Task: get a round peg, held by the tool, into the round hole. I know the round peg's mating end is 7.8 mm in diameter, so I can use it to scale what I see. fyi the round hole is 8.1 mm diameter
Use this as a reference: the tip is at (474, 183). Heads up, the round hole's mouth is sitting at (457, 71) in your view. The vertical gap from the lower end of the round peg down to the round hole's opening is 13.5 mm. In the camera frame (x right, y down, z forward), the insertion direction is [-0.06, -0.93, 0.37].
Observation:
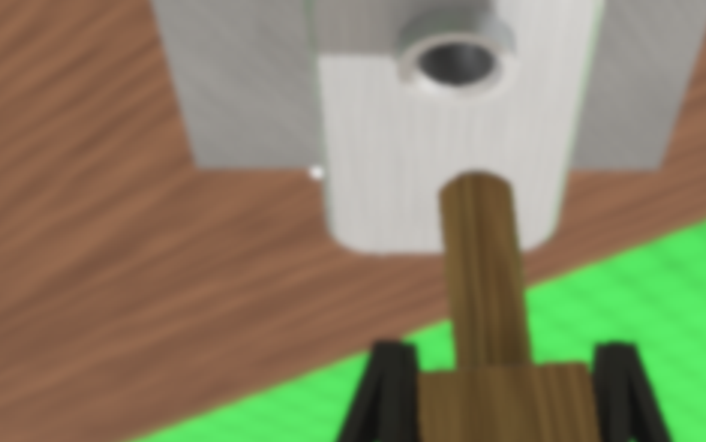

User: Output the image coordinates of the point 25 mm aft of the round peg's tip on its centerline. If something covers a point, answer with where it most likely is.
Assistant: (499, 409)
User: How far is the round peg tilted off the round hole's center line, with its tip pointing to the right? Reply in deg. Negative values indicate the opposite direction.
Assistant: -3
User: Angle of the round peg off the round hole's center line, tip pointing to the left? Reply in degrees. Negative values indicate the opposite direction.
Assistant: 3
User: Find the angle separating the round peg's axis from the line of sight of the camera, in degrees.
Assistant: 59 deg
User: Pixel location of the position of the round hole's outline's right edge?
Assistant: (495, 70)
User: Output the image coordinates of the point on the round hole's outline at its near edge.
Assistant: (456, 47)
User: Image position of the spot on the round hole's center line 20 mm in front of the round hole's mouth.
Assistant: (464, 237)
